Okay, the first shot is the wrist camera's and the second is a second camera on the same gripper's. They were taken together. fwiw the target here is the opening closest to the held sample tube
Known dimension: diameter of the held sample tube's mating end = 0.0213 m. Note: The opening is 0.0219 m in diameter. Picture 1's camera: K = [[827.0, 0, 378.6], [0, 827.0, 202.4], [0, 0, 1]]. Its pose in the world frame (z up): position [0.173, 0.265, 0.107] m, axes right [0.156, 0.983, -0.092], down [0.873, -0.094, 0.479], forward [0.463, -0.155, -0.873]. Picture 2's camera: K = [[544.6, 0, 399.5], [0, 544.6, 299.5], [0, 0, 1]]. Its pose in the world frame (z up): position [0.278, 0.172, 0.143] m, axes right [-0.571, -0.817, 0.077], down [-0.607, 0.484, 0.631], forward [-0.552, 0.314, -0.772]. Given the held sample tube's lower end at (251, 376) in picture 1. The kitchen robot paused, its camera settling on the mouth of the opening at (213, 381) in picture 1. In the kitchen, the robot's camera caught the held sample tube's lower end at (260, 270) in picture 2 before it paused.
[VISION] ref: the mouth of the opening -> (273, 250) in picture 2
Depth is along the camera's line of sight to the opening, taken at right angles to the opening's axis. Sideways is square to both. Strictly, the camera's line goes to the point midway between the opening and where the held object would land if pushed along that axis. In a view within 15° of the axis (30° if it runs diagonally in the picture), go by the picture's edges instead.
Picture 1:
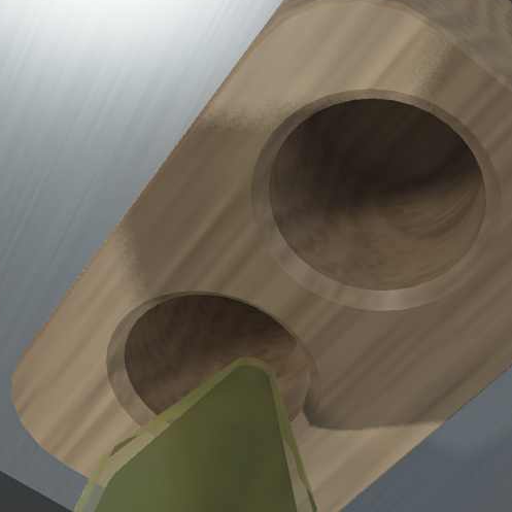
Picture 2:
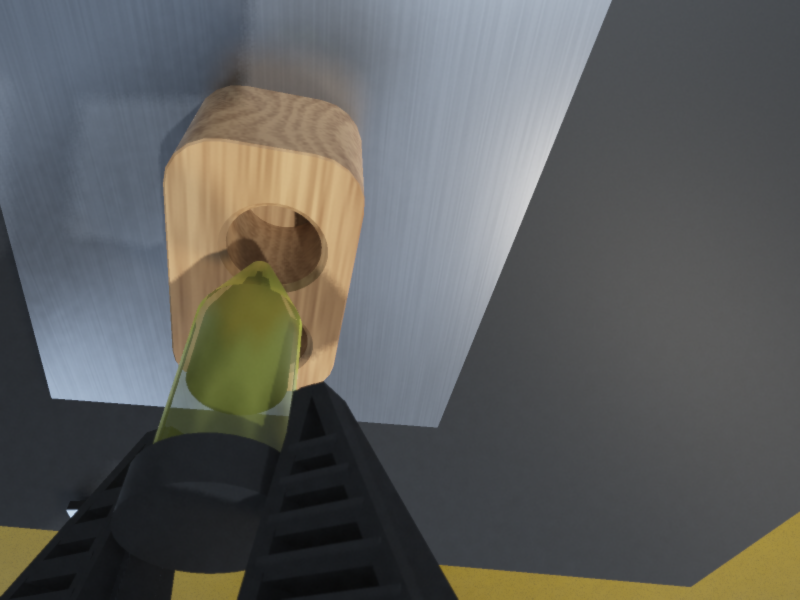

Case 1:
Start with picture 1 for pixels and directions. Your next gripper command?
Move the held sample tube 3.9 mm to the left and 3.9 mm further from the camera. Then slide it straight in.
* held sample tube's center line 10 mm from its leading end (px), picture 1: (229, 442)
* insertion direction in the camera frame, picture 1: [0.09, -0.48, 0.87]
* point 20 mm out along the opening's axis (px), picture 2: (263, 306)
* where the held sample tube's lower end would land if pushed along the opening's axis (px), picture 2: (261, 266)
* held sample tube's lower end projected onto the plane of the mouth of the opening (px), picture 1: (254, 367)
